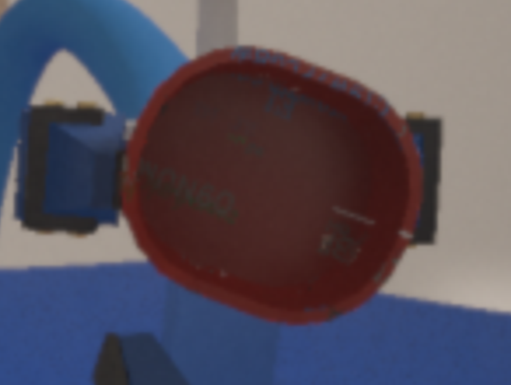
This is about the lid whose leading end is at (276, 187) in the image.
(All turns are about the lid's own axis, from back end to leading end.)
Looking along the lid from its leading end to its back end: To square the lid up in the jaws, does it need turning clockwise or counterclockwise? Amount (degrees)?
counterclockwise, 18°
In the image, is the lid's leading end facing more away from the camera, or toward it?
toward
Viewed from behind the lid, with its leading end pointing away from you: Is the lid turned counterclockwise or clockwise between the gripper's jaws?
counterclockwise
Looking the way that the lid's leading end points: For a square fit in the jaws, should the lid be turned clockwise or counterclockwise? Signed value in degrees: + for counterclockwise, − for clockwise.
-18
